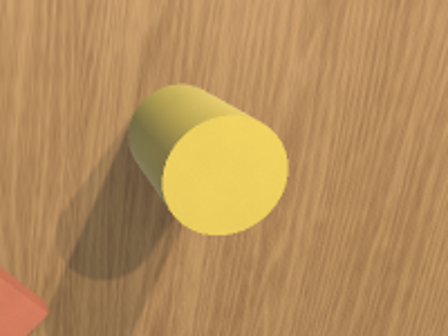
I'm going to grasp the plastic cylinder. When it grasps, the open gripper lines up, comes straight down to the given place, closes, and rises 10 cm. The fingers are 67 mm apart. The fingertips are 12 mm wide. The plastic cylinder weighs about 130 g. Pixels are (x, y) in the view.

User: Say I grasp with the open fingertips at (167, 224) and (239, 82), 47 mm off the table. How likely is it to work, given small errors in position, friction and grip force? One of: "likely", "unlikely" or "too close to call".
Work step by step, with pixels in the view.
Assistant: Way in: clear.
The fingers overlap it by 34 mm from their tips.
Width at the pads: 47 mm
Once gripped, the pads press on it head-on.
Weight: about 130 g
Center of mass: (197, 152), 1 mm horizontally from the middle of where it's gripped
The pads can hold that.
Answer: likely
